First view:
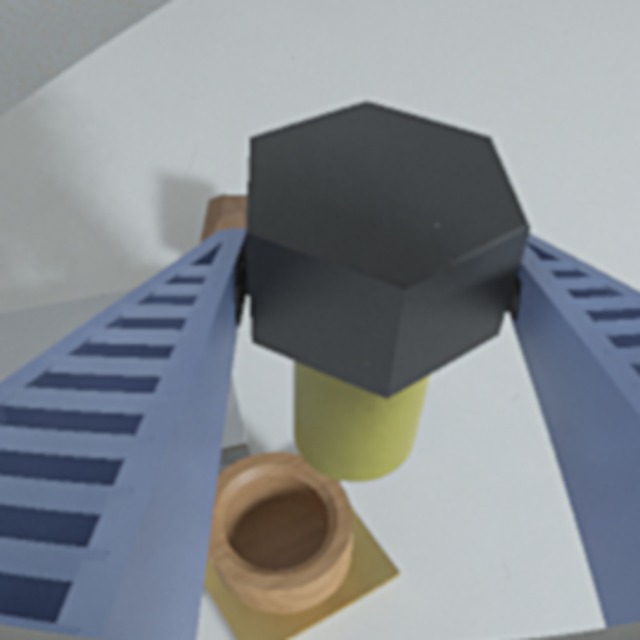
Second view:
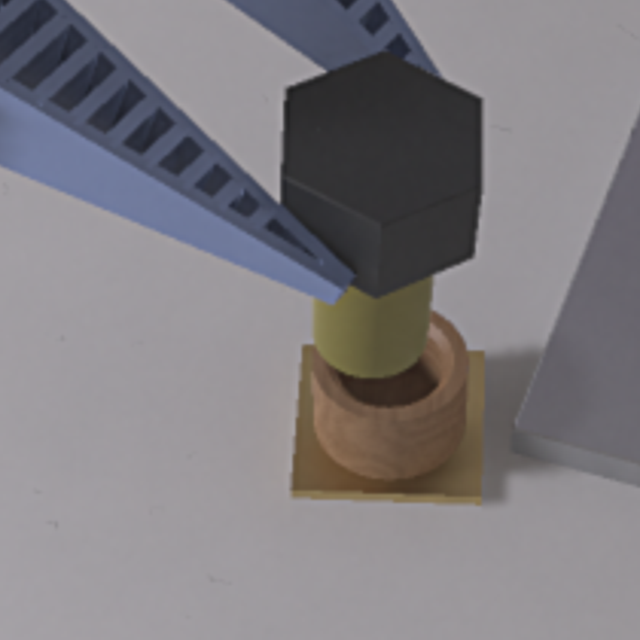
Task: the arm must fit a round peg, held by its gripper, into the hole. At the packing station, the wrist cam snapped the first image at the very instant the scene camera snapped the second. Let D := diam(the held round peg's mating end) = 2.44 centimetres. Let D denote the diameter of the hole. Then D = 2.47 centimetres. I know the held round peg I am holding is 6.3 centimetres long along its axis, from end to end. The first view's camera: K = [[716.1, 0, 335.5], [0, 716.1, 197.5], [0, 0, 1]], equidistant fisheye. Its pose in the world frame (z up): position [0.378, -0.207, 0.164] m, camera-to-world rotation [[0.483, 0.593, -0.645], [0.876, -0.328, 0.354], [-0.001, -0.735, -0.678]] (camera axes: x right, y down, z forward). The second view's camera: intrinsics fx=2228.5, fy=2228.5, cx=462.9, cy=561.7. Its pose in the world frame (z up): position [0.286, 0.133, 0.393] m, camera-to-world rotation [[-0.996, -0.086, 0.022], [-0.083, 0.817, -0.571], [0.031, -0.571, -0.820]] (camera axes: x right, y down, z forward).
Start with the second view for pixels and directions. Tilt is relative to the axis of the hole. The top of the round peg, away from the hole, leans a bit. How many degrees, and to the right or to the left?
2.4° to the right
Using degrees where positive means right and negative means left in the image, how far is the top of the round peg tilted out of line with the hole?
2.4°
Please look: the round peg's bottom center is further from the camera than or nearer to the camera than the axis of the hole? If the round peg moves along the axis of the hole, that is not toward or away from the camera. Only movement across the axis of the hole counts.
nearer
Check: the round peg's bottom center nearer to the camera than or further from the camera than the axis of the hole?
nearer
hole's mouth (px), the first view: (275, 518)
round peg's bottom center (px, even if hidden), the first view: (354, 433)
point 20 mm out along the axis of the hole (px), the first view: (268, 483)
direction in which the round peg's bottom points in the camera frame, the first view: [-0.05, 0.79, 0.61]
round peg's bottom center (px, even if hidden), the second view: (370, 333)
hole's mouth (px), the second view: (390, 359)
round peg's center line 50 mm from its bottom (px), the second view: (380, 179)
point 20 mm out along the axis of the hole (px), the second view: (390, 300)
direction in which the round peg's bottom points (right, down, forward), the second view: [-0.07, 0.50, 0.86]
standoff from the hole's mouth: 29.9 mm
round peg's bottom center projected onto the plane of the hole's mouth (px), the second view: (370, 422)
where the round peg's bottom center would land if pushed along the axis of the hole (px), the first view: (351, 492)
